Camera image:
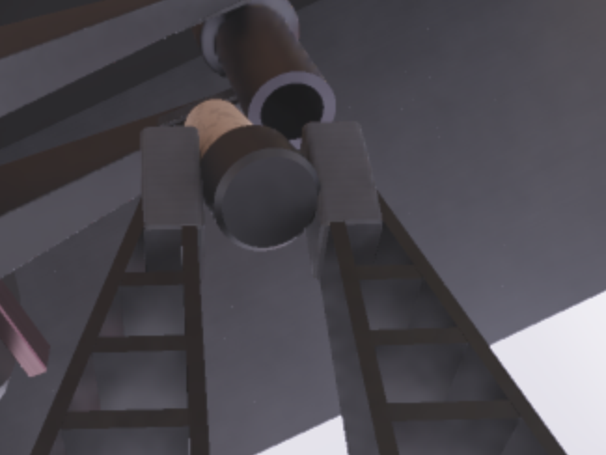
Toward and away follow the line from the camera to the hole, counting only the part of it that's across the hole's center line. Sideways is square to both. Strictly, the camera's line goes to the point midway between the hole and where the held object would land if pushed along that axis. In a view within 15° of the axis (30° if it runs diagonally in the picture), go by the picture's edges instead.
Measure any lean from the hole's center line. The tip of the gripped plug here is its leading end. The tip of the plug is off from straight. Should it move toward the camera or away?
toward
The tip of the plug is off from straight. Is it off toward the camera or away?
away
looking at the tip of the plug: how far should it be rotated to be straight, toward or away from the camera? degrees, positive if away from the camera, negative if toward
-6°
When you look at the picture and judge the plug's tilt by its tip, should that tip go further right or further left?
The tip should go further right.
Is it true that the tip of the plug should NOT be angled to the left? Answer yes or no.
yes
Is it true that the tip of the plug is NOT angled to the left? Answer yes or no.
no
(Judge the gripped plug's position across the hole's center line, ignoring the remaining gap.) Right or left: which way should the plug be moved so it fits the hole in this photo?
right
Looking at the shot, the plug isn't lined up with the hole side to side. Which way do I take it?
Right
